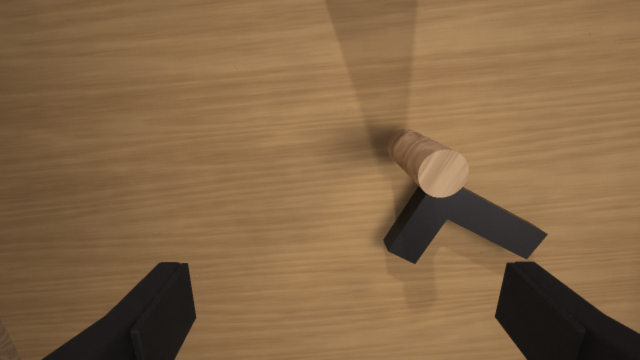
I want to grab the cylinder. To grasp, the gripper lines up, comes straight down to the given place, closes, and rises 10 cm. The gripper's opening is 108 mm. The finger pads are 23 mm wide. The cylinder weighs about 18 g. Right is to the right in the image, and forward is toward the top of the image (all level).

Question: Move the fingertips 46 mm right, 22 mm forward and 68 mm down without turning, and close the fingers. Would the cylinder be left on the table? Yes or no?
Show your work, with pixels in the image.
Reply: Open fingertips: [321, 173] and [519, 173]
Their height above the table: 46 mm
Way in: clear.
The fingers overlap it by 20 mm from their tips.
Width at the pads: 24 mm
Once gripped, the pads press on it head-on.
Weight: about 18 g
Center of mass: [420, 157], 4 mm horizontally from the middle of where it's gripped
The pads can hold that.
Answer: No
